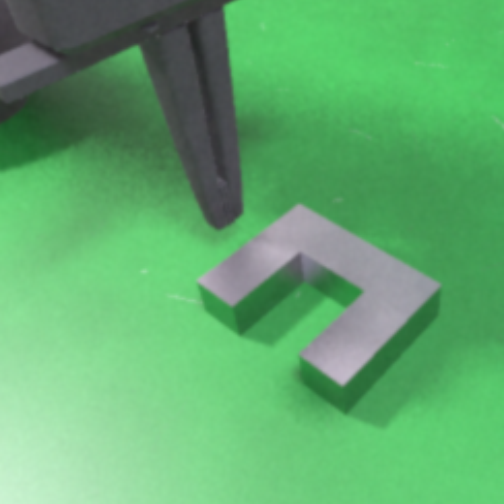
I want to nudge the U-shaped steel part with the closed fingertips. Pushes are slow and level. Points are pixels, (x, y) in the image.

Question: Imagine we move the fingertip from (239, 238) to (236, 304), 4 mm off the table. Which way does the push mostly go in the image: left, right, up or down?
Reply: down

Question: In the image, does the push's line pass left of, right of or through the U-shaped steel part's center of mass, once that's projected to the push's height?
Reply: Left of it

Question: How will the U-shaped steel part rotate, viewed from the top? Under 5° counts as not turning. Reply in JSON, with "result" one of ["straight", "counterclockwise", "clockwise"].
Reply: {"result": "counterclockwise"}
